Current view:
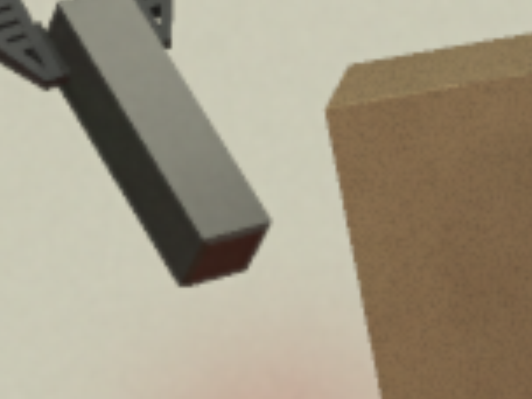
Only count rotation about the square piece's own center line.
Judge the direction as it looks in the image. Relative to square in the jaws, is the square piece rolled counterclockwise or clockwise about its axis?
clockwise

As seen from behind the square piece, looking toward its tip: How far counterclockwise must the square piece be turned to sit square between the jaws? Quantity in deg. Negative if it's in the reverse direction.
-13

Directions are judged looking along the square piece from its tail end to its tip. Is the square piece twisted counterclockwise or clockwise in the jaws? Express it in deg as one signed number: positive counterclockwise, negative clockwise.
+13
